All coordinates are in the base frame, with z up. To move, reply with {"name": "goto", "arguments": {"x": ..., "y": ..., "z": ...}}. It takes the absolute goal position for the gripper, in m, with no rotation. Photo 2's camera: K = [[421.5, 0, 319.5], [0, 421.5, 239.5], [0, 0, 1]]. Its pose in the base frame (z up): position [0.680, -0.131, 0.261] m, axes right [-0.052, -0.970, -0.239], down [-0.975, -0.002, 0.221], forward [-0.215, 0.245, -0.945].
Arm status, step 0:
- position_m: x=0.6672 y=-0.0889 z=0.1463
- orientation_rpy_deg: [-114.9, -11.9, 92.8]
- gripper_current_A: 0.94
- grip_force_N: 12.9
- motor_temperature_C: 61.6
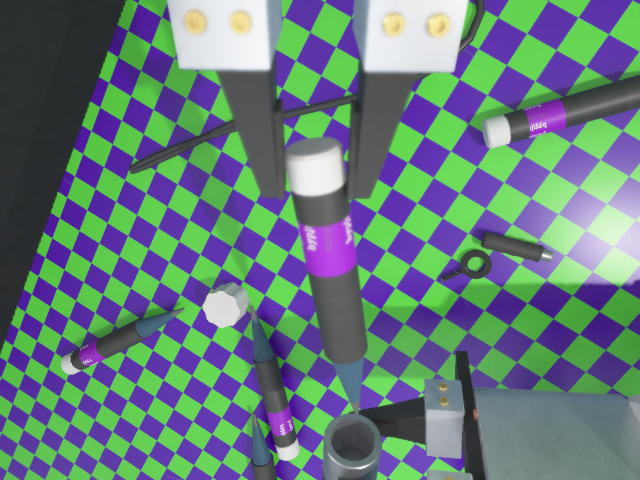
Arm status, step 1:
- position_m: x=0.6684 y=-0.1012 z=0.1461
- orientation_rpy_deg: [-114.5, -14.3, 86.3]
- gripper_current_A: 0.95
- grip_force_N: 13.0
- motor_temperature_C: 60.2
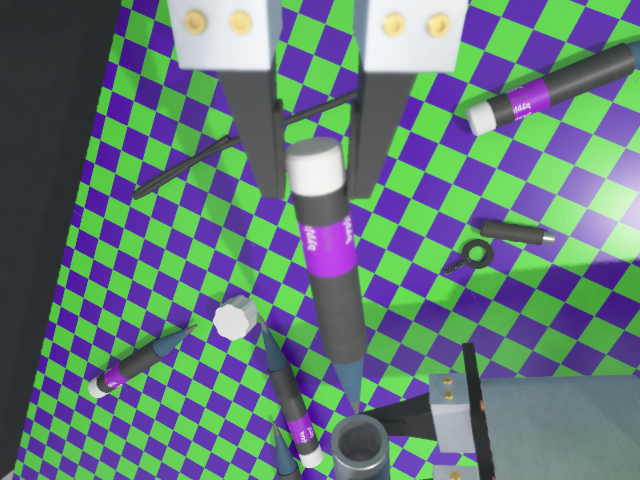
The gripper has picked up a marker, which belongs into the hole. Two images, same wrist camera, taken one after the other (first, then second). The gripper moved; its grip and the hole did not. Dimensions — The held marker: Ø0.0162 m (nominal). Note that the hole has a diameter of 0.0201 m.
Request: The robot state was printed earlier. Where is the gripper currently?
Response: x=0.6684 y=-0.1012 z=0.1461
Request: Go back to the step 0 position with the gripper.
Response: {"name": "goto", "arguments": {"x": 0.6672, "y": -0.0889, "z": 0.1463}}
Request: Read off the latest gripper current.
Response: 0.95 A
